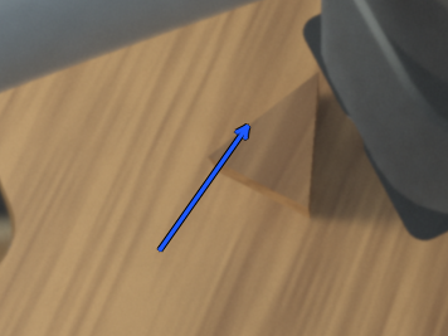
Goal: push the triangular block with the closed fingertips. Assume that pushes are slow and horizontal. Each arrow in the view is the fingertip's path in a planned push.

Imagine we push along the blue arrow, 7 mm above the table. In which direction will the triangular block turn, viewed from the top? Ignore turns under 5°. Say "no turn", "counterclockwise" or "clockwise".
clockwise
